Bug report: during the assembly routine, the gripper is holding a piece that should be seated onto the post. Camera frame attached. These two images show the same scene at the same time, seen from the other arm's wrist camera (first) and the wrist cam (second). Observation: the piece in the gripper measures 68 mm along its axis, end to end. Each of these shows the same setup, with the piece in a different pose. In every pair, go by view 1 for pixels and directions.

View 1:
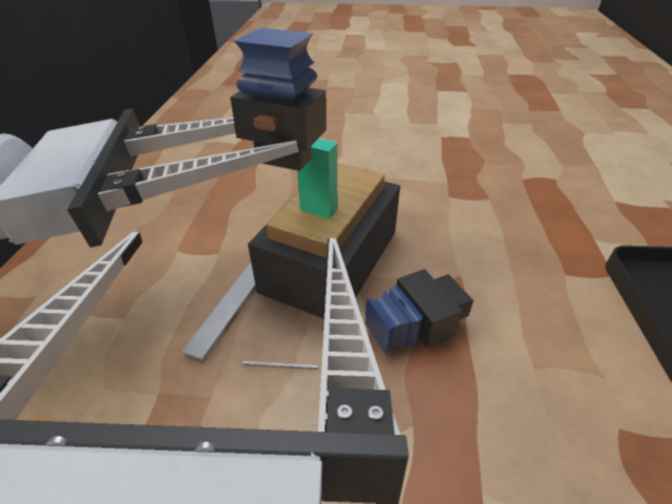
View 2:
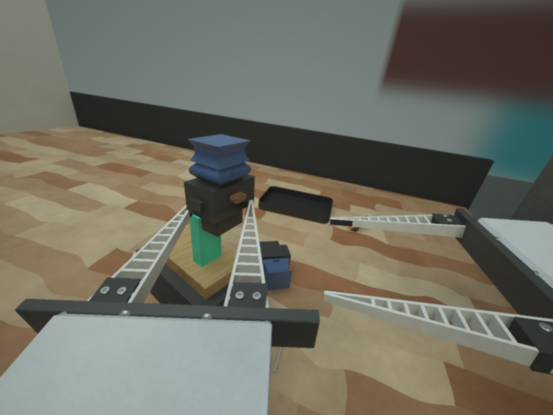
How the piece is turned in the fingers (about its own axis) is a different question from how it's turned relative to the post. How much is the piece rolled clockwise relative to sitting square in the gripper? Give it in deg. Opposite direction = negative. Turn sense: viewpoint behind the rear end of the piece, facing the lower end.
31.7
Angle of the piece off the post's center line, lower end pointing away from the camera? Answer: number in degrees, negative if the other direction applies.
-1.8
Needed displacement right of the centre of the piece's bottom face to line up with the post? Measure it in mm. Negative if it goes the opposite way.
21
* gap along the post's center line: 2 mm

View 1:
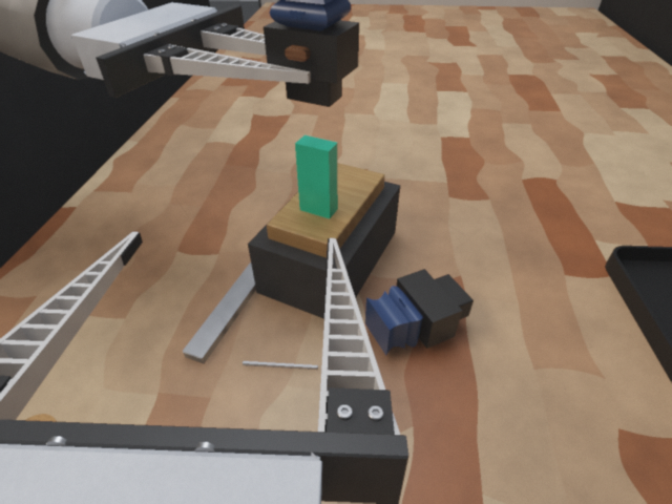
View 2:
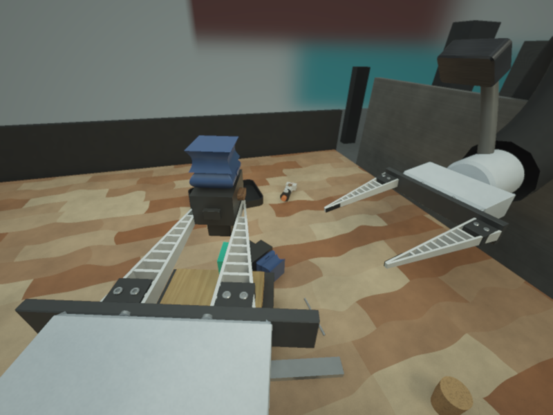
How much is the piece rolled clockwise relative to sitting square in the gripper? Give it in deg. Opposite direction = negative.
0.0
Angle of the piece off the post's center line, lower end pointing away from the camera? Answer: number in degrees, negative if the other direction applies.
0.0
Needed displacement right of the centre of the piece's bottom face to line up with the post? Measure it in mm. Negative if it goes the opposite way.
0
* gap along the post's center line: 30 mm

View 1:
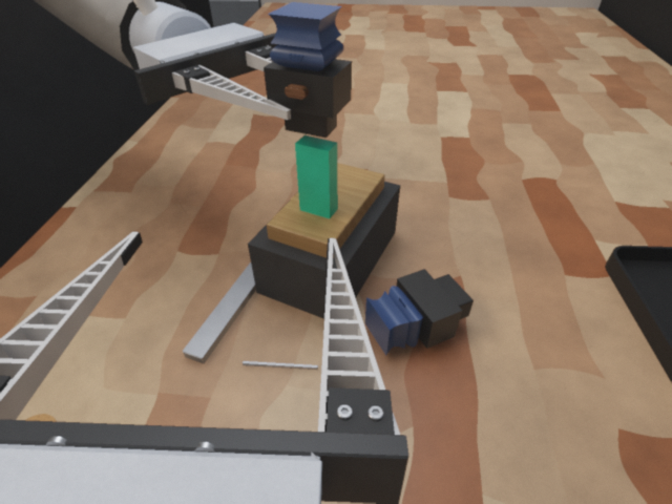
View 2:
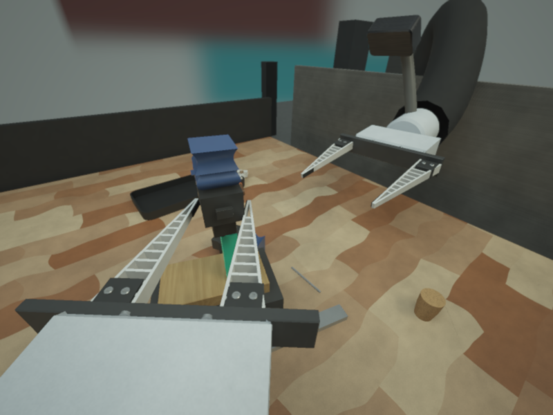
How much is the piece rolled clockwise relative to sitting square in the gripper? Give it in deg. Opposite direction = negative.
-22.8
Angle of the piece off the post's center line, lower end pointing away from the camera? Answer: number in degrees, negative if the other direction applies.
0.0
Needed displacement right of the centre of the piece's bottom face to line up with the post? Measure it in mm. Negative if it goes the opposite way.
3
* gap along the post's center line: 7 mm

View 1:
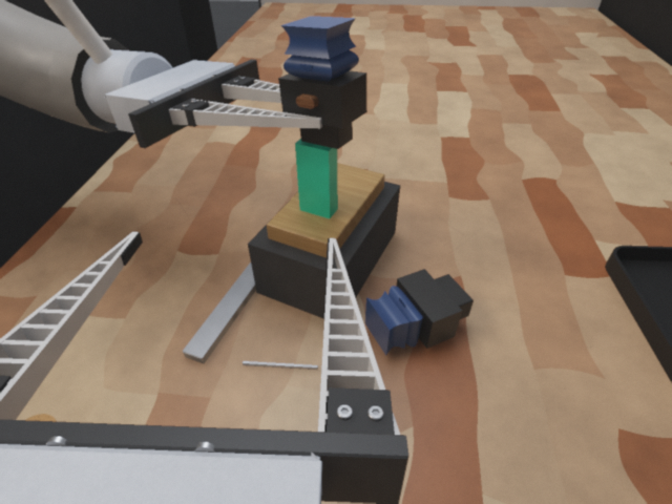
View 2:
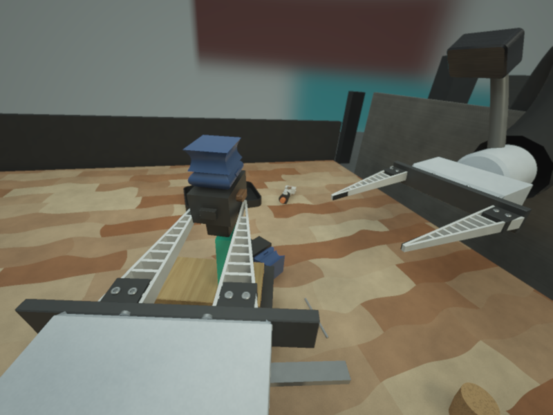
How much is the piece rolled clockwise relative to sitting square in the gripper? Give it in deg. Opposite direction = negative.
7.0
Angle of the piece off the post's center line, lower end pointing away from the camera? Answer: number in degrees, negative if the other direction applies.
-4.6
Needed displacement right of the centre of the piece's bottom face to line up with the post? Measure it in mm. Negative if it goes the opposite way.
-7
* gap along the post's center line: 2 mm

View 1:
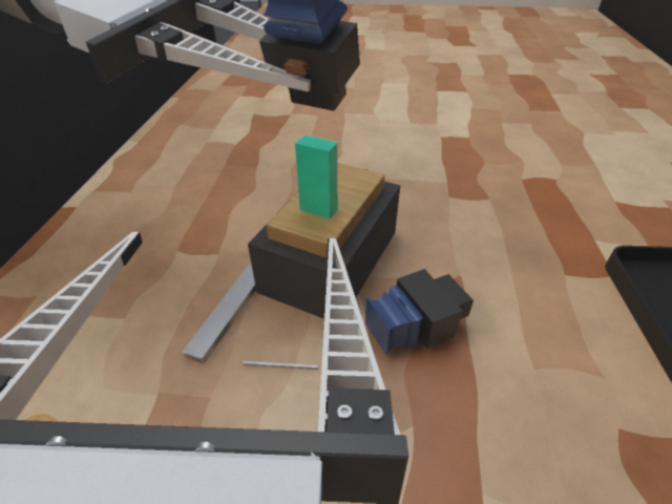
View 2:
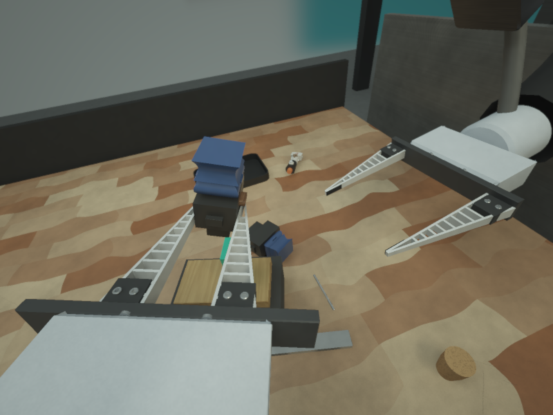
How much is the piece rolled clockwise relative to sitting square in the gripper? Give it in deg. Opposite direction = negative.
-0.6
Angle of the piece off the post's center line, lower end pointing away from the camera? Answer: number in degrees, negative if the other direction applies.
12.6
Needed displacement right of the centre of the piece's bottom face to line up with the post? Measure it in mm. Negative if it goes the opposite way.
-3
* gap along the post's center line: 30 mm

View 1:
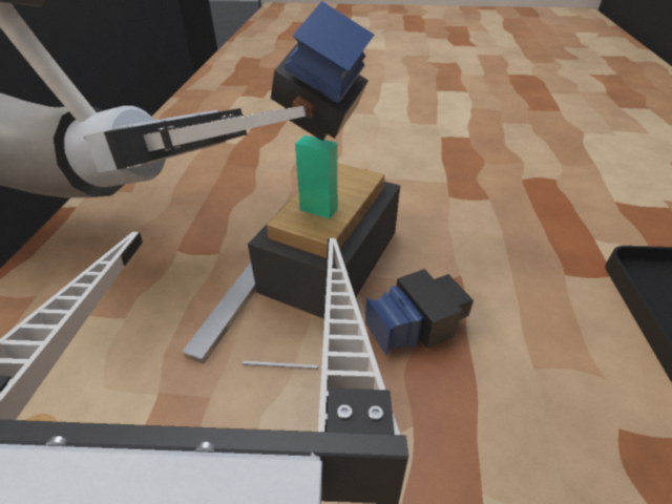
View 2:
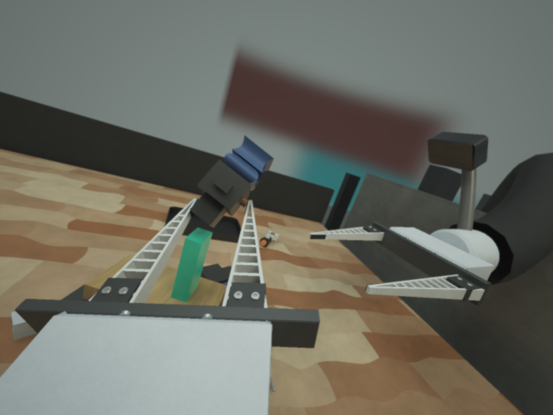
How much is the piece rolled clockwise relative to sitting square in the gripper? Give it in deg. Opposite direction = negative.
-11.3
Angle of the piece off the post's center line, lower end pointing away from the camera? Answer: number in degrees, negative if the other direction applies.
30.2
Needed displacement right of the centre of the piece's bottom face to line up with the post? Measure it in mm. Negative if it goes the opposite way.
4
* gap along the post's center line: 15 mm
